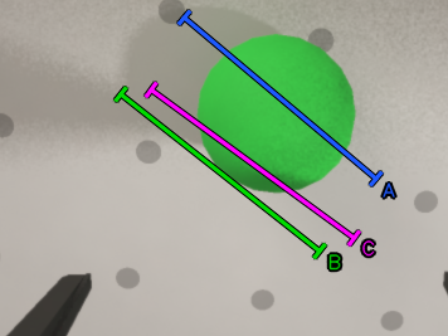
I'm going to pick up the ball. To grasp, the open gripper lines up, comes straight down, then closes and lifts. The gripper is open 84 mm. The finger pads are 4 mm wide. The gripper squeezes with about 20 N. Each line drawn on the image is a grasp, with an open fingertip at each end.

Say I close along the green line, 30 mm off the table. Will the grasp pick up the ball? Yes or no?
No
